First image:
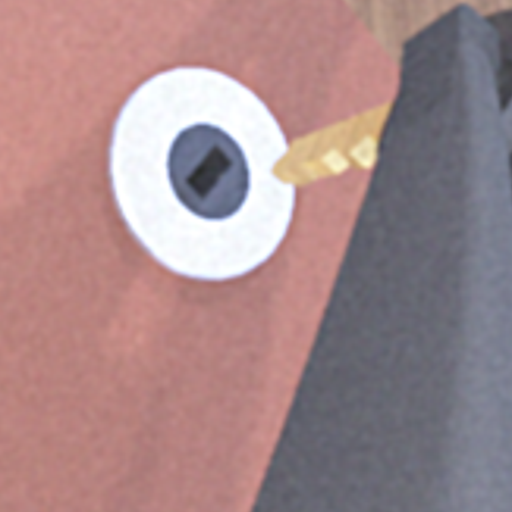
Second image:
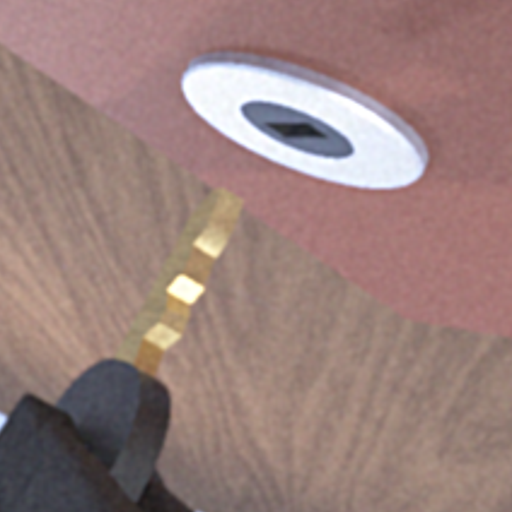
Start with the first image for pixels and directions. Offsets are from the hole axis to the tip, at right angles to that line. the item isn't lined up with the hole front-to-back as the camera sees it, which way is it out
back, away from the camera

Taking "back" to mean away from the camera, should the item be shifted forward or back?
forward

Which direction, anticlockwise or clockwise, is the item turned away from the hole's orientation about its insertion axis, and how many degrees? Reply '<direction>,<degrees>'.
anticlockwise,12

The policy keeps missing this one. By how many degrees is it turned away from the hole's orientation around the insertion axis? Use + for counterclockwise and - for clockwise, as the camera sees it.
12°

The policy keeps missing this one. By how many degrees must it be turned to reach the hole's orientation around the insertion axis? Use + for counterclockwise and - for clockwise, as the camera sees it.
-12°

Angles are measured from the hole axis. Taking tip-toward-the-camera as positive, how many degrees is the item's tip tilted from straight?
2 degrees

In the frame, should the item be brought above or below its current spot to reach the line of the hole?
Above

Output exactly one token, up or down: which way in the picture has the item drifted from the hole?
down
